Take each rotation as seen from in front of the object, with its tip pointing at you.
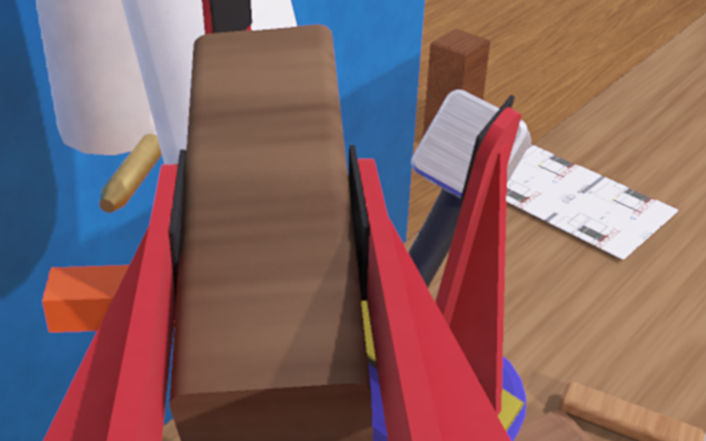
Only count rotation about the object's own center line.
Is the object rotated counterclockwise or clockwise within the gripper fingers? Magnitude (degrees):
4.3° clockwise

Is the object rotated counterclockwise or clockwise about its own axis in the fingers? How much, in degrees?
4.3° clockwise
